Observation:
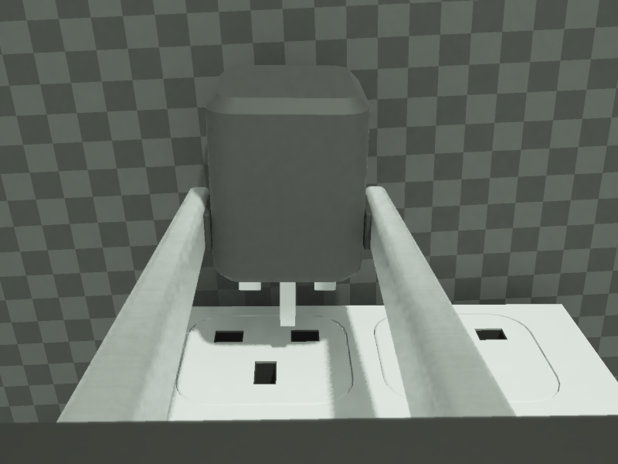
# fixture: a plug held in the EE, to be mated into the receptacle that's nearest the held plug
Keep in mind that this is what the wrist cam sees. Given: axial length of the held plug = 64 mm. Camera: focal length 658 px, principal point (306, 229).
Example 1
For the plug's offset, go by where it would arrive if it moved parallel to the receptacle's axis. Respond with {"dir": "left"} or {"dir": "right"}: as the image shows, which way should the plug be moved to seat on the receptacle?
{"dir": "left"}
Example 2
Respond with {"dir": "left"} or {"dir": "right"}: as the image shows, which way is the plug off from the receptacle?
{"dir": "right"}
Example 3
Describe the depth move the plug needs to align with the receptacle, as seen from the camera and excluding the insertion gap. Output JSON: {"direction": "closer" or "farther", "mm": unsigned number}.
{"direction": "closer", "mm": 9}
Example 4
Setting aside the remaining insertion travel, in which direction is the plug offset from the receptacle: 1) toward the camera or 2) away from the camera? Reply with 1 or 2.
2
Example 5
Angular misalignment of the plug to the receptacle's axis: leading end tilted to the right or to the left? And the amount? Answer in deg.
0°
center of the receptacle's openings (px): (266, 355)
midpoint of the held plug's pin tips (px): (287, 304)
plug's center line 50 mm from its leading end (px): (287, 134)
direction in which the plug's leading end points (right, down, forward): [-0.01, 0.90, 0.43]
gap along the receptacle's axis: 1.1 cm
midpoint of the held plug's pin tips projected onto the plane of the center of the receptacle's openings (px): (287, 335)
